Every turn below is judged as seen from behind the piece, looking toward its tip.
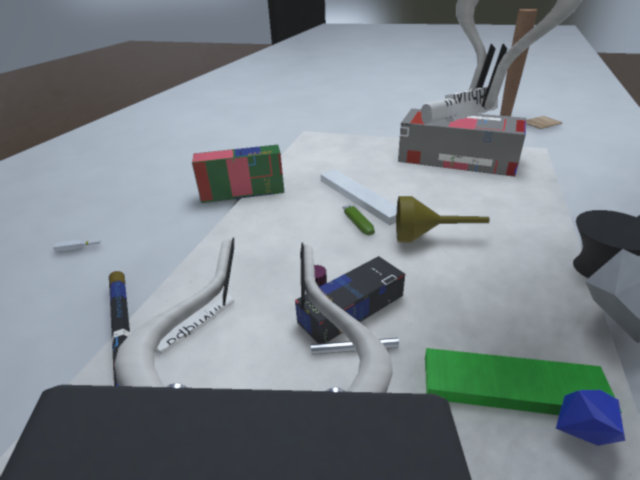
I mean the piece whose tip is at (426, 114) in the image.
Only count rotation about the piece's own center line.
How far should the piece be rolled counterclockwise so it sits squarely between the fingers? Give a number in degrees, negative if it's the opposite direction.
9.8
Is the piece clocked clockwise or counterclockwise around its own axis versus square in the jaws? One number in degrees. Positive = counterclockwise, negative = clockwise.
-9.8
